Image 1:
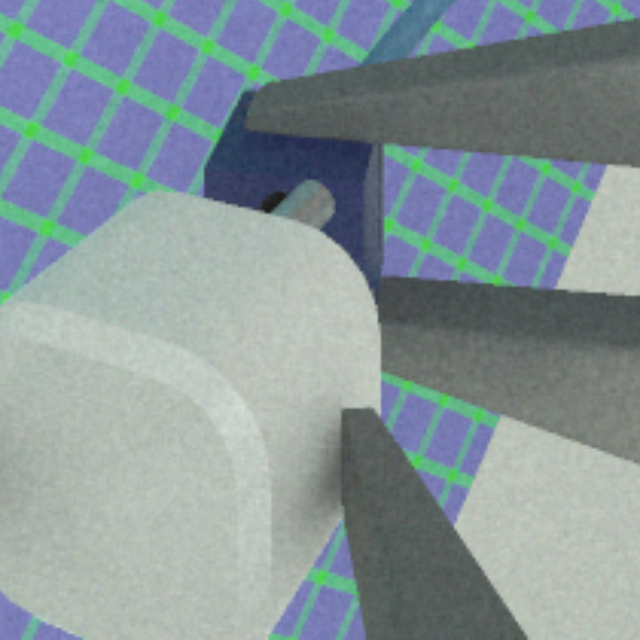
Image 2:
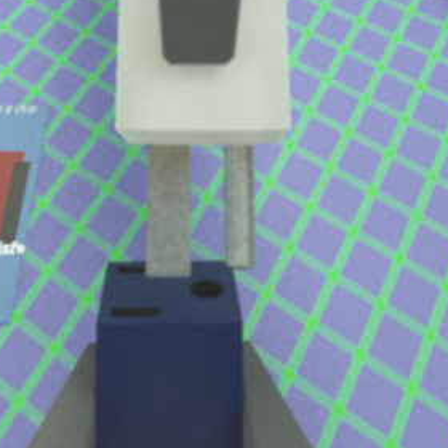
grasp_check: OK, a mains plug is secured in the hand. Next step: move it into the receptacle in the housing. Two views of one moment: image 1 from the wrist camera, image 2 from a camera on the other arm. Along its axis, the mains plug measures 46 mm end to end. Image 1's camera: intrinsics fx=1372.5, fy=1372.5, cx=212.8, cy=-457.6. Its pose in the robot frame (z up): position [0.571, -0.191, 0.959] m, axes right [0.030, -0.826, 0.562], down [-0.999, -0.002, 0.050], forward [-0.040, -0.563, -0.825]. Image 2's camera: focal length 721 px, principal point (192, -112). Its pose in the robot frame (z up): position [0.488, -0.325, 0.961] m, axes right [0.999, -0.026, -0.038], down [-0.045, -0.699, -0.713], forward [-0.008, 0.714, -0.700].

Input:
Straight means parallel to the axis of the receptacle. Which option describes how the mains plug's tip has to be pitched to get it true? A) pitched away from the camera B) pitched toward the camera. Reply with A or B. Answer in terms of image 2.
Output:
A
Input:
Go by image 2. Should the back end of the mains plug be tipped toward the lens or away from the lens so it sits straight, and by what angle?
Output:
Toward the lens, 15.3°
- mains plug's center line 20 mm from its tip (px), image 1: (235, 341)
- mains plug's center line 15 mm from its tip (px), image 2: (201, 161)
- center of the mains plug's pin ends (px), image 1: (315, 253)
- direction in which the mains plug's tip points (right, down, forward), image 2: [0.00, 0.95, -0.30]
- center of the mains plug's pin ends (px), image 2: (202, 267)
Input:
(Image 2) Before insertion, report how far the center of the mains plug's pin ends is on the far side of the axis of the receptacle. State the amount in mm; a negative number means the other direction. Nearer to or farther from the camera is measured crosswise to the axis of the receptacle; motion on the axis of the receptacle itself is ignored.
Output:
-4.6
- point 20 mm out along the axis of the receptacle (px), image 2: (170, 160)
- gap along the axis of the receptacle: 5.6 mm
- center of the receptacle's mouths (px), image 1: (282, 267)
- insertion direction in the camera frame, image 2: [0.00, 1.00, -0.04]
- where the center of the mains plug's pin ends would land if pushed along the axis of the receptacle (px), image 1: (322, 229)
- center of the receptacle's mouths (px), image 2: (169, 289)
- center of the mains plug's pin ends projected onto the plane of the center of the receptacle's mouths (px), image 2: (202, 305)
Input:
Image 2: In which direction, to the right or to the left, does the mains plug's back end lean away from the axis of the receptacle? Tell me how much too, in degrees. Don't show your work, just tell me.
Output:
0.0 deg
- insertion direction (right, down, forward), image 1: [0.21, 0.02, 0.98]
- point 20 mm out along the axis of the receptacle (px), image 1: (250, 365)
